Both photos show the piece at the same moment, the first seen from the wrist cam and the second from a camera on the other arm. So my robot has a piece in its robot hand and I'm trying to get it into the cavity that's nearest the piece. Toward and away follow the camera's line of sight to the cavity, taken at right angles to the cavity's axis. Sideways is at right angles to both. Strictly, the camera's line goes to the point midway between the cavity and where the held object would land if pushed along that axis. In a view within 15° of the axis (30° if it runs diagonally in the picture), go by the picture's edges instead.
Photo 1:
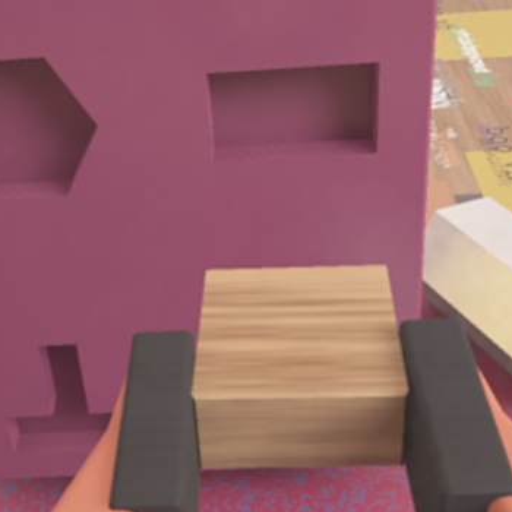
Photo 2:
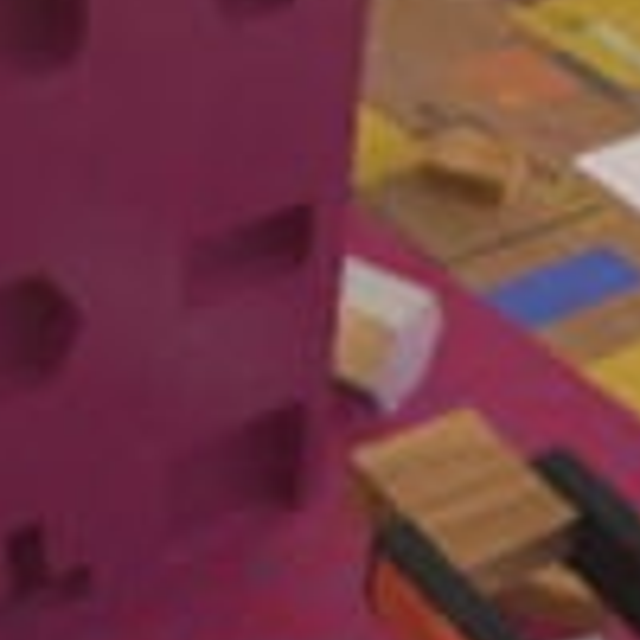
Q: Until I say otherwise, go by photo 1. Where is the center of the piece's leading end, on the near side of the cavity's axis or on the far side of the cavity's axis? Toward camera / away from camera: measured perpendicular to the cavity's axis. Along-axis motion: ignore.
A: Far side

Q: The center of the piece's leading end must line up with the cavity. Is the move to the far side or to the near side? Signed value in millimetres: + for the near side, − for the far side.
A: 5.4

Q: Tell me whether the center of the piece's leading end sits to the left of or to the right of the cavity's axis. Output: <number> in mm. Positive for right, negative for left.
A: -3.0

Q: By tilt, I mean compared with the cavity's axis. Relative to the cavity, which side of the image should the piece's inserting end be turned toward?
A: Left

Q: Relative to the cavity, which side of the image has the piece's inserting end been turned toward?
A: Right

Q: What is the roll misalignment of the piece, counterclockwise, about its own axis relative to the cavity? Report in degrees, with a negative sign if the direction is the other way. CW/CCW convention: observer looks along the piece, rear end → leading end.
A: -0.4
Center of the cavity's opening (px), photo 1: (293, 114)
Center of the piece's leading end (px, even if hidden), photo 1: (296, 301)
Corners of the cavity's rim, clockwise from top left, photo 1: (206, 73), (379, 61), (377, 153), (213, 163)
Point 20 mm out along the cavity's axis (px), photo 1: (300, 161)
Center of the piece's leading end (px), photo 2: (405, 452)
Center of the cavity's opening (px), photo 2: (248, 257)
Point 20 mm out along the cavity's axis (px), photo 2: (308, 315)
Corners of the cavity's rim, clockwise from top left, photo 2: (181, 245), (315, 198), (309, 268), (180, 316)
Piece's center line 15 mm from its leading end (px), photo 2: (460, 510)
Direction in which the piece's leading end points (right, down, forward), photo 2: [-0.50, -0.53, 0.68]
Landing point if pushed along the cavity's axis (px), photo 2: (236, 284)
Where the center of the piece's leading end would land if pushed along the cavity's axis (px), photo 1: (280, 144)

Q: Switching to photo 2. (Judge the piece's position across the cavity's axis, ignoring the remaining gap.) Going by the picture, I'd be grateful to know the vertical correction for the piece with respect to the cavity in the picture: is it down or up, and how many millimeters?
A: Up, 5.4 mm

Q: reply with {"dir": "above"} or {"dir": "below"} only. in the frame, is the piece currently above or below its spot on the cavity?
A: {"dir": "below"}
